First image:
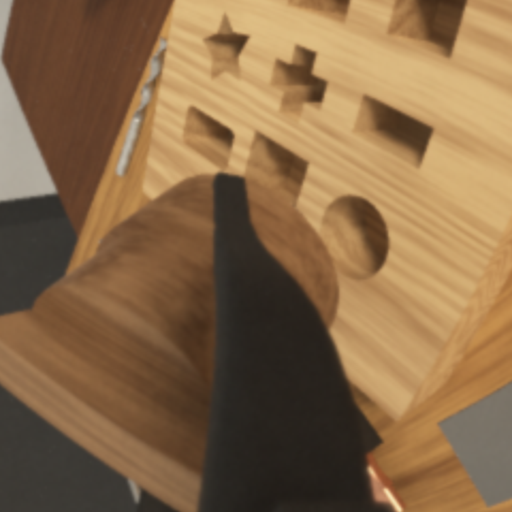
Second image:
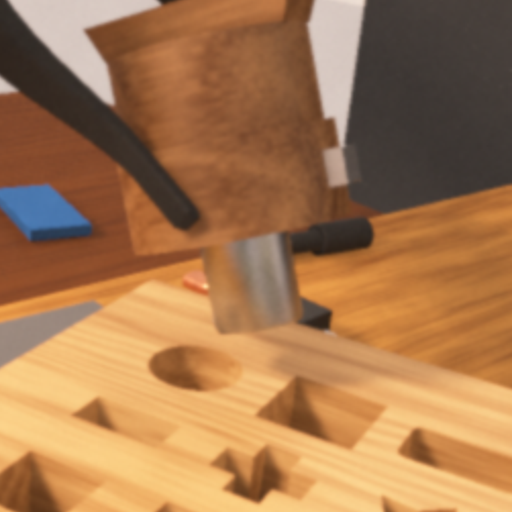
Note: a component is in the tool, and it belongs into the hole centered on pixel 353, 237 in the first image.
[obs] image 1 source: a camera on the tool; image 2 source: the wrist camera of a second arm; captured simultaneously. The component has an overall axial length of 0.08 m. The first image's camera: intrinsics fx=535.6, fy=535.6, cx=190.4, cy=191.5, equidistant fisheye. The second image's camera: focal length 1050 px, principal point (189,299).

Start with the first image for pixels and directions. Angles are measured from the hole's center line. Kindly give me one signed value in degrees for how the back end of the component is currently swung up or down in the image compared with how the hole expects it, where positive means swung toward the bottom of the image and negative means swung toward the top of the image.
+21°
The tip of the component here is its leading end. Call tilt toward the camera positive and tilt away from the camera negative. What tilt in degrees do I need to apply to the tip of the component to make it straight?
+12°
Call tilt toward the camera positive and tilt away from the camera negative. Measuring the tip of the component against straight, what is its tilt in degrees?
-12°
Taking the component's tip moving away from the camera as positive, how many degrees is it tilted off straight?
12°
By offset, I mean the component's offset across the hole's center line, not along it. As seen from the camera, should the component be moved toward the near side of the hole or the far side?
near
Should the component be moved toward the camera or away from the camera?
toward the camera
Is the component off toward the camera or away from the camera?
away from the camera
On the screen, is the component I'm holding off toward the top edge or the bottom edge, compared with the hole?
top
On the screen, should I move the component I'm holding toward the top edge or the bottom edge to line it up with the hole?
bottom
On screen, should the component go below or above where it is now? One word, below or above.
below
